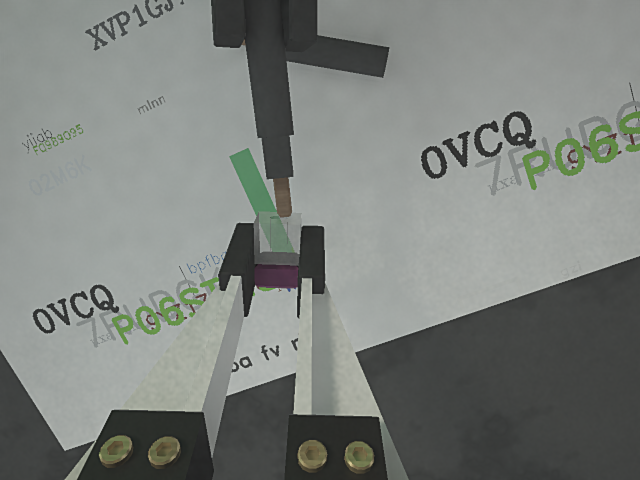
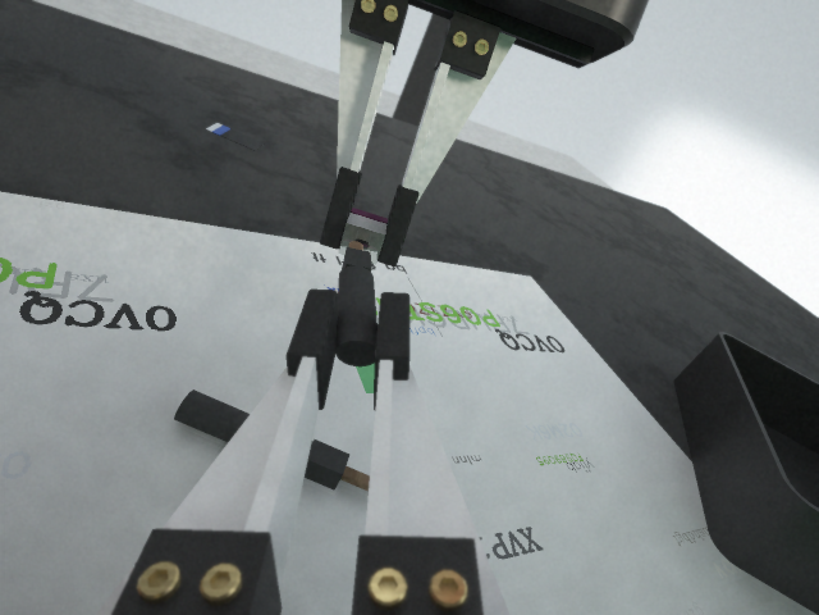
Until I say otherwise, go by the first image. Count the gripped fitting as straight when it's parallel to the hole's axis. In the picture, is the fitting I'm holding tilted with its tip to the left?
No
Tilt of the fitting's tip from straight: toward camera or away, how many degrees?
Toward, 5°
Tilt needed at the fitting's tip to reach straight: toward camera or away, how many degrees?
Away, 5°
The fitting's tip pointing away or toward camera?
toward
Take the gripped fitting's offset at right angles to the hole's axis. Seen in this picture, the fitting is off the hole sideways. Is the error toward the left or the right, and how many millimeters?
Toward the right, 2 mm
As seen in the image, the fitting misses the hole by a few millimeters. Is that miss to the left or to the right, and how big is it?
To the right, 2 mm
